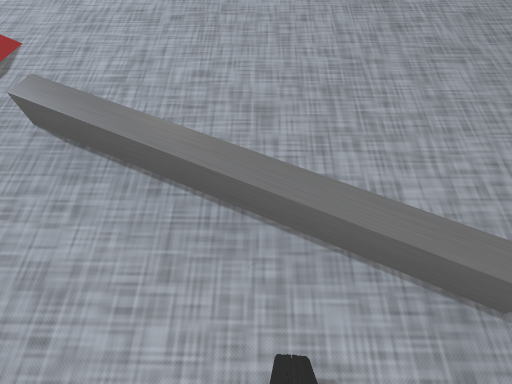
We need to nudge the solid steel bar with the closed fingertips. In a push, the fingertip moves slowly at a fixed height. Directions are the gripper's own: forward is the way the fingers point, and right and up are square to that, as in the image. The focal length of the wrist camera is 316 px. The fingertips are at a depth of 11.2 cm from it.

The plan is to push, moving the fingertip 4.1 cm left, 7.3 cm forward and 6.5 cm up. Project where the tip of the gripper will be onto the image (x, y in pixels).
[214, 146]

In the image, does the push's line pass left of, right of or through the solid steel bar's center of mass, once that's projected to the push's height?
Through it

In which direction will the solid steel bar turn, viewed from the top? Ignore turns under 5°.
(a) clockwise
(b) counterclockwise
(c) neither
c

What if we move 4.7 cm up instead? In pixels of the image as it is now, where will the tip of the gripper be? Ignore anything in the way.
[300, 235]

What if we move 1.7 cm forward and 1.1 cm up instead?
[291, 305]
